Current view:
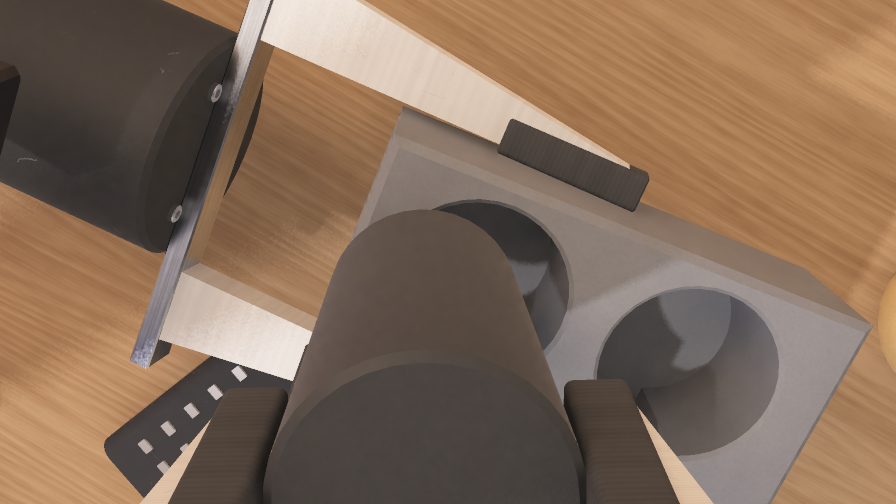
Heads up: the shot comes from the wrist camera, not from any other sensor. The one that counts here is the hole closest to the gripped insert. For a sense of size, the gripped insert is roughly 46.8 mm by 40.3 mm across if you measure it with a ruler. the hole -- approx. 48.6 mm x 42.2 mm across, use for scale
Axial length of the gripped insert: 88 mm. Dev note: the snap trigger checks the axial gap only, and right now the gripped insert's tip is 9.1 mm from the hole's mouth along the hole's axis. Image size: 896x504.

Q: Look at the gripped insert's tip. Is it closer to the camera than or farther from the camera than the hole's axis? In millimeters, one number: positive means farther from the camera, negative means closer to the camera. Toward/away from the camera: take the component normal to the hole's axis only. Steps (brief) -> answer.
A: Tip at (423, 300), hole at (475, 294)
Gap along the axis ≈ 9.1 mm
Pushed straight in, it lands at (424, 286)
Its miss has a component of 8.8 px closer to the camera
Scale that way ≈ 4.21 px/mm
Offset = 8.8 / 4.21 = 2.1 mm
So: -2.1

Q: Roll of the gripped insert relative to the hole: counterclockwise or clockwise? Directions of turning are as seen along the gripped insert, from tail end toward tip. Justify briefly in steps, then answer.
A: Across its tip, its midline runs from (336, 352) to (512, 247)
Matched to the hole, that would run from (386, 390) to (462, 206)
So it's rolled about 36° clockwise
So: clockwise

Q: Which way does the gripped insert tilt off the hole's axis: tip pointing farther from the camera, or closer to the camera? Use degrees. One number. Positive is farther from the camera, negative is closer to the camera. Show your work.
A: Tip at (423, 300)
50 mm back along its center line: (424, 389)
If it were straight, that would be at (416, 404)
The difference has a component of 14.8 px closer to the camera
At about 5.6 px/mm, that's 14.8 / 5.6 = 2.6 mm
Its tail end leans asin(2.6 / 50) = 3° that way, so its tip points farther from the camera
So: 3

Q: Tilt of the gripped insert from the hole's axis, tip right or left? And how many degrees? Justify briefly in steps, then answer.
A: Tip at (423, 300)
50 mm back along its center line: (424, 389)
If it were straight, that would be at (416, 404)
The difference has a component of 8.6 px right
At about 6.15 px/mm, that's 8.6 / 6.15 = 1.4 mm
Its tail end leans asin(1.4 / 50) = 2° that way, so its tip points left
So: 2° left
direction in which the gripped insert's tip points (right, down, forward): [-0.03, -0.24, 0.97]
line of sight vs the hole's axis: 20°
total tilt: 3°
